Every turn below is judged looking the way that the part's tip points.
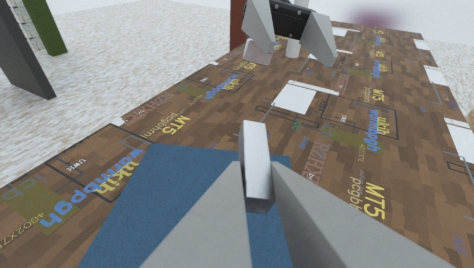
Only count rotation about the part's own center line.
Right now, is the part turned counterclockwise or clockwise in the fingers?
clockwise
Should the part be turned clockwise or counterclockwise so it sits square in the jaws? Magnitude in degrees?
counterclockwise, 12°
